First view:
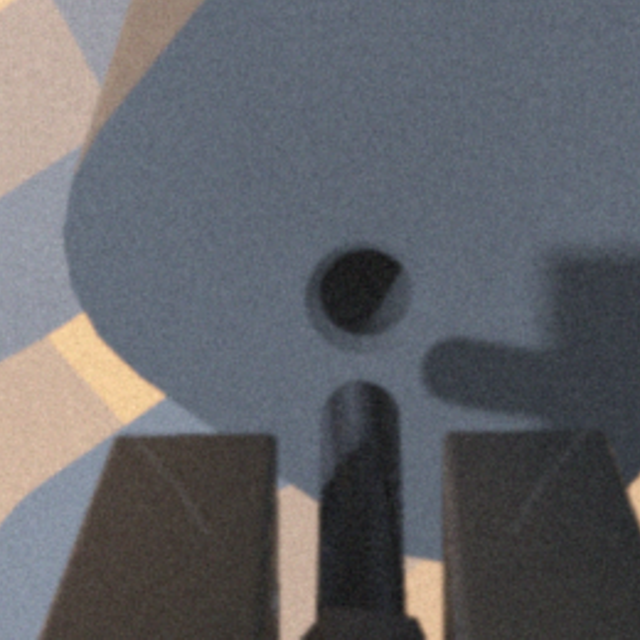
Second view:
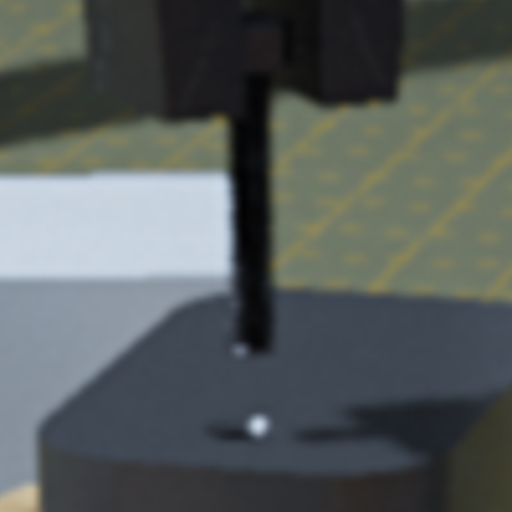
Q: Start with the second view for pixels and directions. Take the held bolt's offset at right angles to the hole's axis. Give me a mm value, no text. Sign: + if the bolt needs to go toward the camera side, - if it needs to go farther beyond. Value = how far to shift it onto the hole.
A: -3.7
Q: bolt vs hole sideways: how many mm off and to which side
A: 1.1 mm, right
